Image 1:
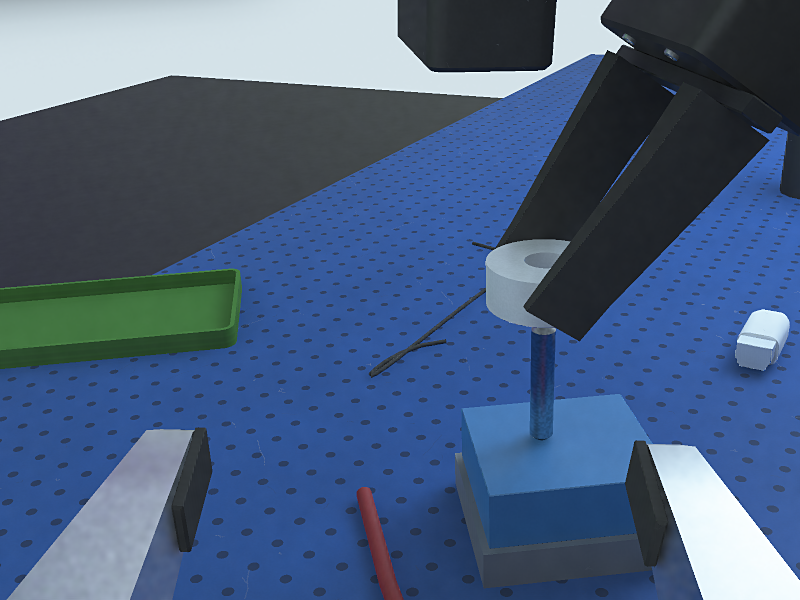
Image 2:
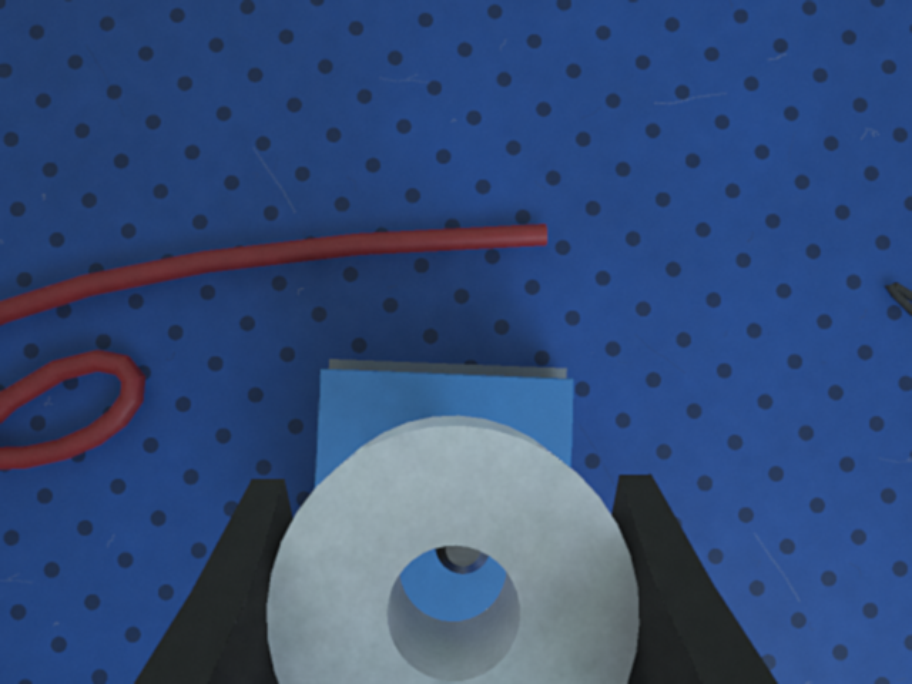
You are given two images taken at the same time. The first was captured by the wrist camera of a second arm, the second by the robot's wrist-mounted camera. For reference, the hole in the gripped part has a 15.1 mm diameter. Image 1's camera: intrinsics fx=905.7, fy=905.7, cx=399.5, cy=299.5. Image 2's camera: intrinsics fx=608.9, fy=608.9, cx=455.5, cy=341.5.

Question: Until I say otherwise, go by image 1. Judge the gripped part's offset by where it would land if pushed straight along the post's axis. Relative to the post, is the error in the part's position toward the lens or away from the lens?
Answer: Toward the lens
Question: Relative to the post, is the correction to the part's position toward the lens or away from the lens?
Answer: Away from the lens
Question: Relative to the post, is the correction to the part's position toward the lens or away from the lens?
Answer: Away from the lens
